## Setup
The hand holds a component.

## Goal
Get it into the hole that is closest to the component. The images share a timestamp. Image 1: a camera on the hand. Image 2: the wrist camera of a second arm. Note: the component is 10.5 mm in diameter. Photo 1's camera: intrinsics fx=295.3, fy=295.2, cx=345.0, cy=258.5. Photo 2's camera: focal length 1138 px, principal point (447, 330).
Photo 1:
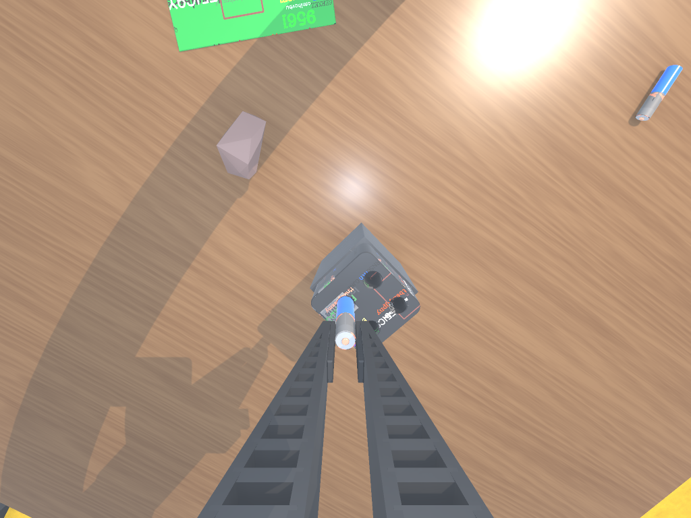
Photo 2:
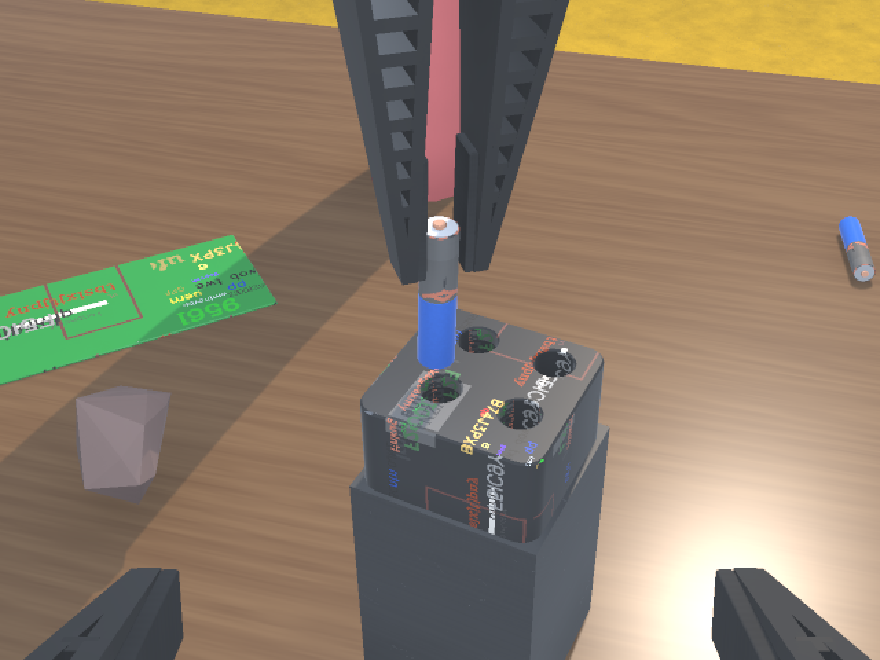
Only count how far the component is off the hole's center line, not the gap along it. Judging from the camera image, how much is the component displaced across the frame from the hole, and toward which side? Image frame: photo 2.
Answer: 1.2 mm toward the left

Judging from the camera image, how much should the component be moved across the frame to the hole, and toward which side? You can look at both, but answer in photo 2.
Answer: 1.2 mm toward the right

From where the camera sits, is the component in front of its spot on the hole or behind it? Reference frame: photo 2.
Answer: behind

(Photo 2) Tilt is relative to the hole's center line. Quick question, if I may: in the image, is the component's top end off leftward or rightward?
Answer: It is off 2° rightward.

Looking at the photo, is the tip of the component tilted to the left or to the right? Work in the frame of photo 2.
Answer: To the left.
